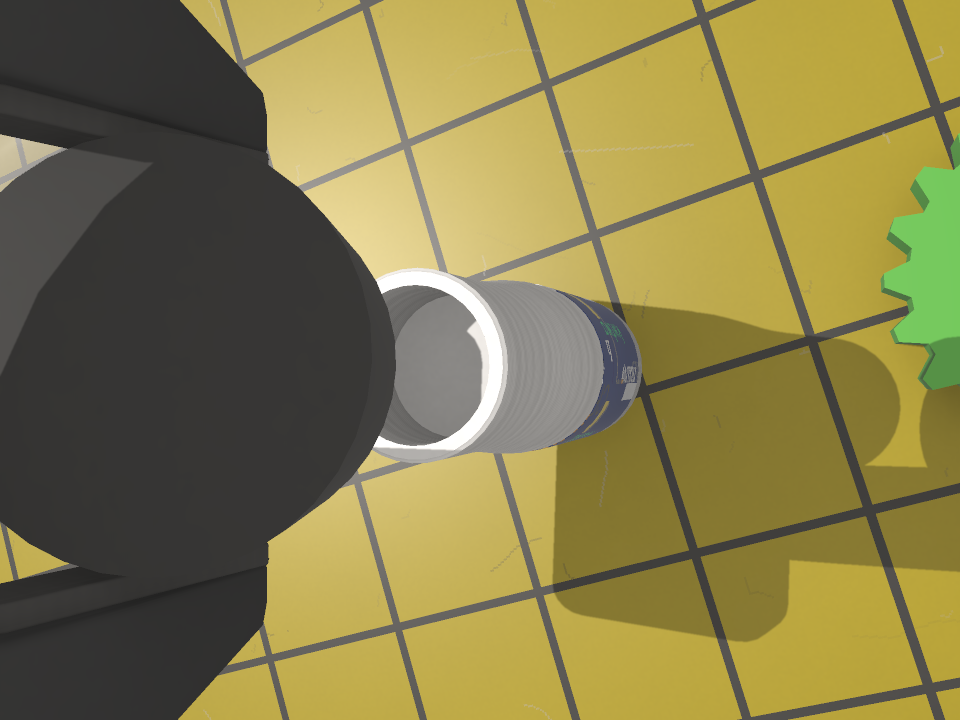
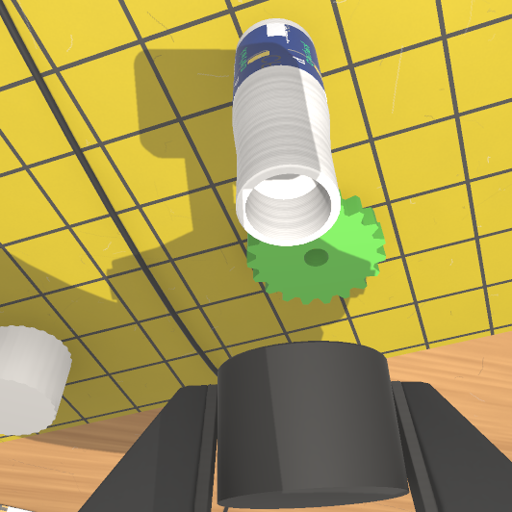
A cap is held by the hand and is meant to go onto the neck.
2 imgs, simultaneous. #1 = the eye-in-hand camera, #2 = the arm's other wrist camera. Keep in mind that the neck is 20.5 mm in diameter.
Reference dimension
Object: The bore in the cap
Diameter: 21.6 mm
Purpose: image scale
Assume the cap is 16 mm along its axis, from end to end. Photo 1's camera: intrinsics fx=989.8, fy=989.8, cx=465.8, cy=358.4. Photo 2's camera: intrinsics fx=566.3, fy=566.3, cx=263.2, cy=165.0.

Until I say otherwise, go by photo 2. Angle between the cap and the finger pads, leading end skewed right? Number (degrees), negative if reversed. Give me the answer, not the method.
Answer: -2
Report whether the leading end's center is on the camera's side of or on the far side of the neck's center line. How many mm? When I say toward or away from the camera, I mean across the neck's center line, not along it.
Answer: 0.5 mm to the far side
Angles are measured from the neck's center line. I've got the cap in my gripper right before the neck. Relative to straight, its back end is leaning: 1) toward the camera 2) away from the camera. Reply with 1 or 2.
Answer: 2
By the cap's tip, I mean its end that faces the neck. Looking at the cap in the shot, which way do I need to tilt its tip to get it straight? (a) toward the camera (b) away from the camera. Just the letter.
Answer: b
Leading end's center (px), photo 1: (225, 362)
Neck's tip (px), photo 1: (413, 365)
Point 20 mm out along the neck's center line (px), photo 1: (321, 364)
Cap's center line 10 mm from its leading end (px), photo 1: (183, 357)
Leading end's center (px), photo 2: (301, 368)
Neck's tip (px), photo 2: (288, 208)
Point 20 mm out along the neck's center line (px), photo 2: (295, 286)
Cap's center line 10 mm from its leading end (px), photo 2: (308, 444)
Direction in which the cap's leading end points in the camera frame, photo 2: [-0.05, -0.81, 0.58]
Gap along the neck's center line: 35.3 mm
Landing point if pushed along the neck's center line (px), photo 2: (288, 210)
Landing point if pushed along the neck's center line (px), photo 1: (417, 365)
